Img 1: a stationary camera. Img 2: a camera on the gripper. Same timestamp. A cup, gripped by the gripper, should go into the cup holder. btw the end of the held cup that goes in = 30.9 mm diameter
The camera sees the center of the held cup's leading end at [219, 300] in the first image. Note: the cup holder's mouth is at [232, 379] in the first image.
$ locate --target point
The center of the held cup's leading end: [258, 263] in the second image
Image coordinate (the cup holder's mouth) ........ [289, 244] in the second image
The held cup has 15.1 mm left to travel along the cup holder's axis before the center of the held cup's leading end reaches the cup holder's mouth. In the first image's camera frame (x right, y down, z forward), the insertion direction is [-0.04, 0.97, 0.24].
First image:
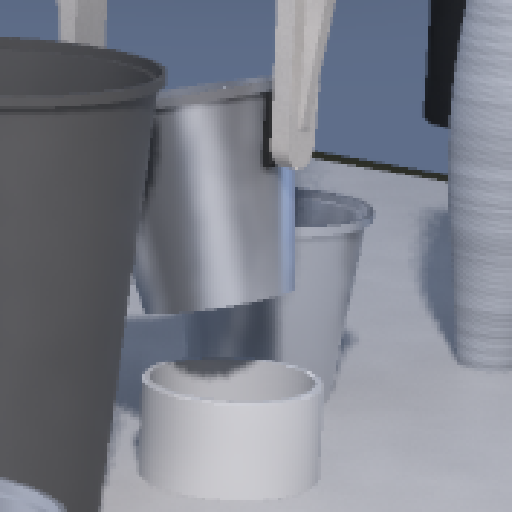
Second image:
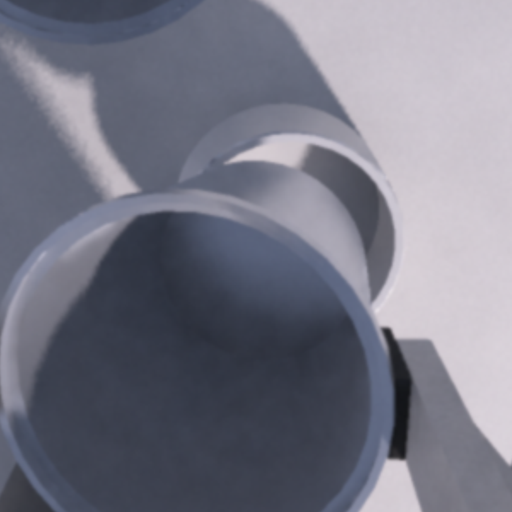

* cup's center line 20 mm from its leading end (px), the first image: [204, 202]
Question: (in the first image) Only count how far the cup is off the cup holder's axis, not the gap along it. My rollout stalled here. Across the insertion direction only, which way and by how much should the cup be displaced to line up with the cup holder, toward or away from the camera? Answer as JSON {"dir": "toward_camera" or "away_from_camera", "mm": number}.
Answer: {"dir": "toward_camera", "mm": 4.9}
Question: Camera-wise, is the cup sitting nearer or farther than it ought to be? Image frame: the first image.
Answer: farther
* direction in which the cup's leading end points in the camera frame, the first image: [0.15, 0.98, 0.10]
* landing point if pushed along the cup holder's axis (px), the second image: [254, 230]
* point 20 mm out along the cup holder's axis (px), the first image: [237, 282]
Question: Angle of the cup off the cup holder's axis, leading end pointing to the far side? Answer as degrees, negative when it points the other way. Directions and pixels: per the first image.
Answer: -7
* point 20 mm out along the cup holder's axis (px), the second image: [299, 291]
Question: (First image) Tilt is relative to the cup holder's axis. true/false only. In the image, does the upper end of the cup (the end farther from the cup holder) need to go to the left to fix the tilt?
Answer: false
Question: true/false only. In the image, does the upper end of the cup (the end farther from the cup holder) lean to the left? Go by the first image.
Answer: true
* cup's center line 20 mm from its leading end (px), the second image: [228, 315]
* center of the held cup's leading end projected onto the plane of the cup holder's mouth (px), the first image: [216, 372]
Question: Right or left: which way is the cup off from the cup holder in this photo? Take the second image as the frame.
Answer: It's off to the left.
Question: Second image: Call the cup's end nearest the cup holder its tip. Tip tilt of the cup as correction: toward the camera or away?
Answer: As correction, the tip should be tilted 3° toward the camera.
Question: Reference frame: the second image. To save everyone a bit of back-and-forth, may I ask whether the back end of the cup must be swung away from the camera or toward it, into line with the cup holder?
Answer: Away
